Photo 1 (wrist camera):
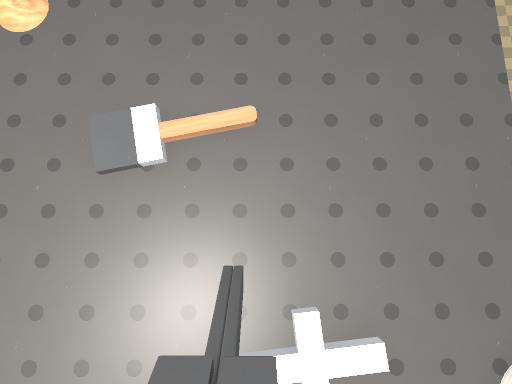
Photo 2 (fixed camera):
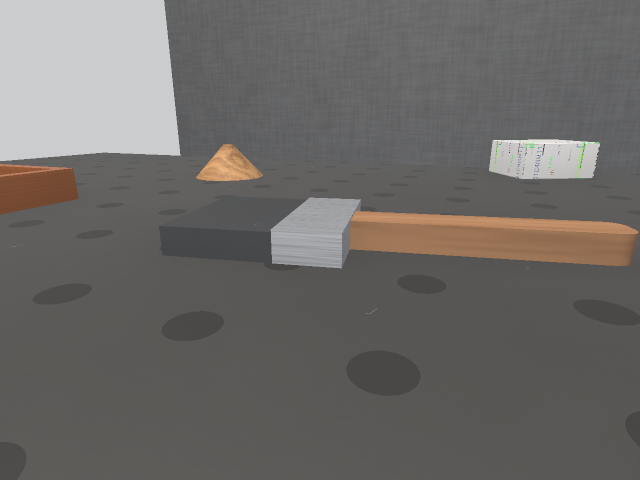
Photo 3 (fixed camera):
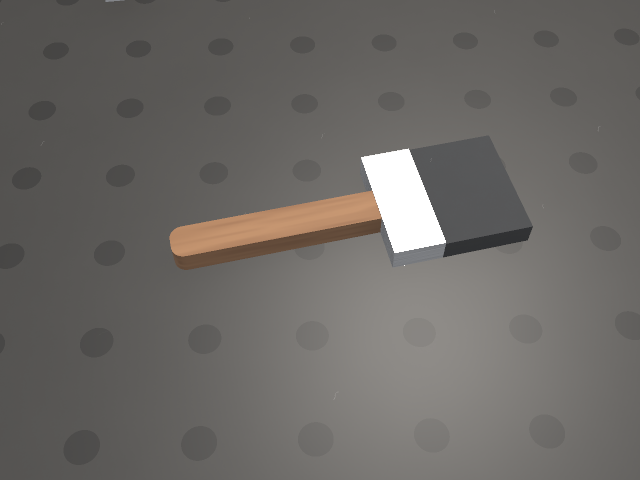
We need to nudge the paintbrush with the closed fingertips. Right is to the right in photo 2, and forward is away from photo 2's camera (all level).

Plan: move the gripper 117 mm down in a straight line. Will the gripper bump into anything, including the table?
No.
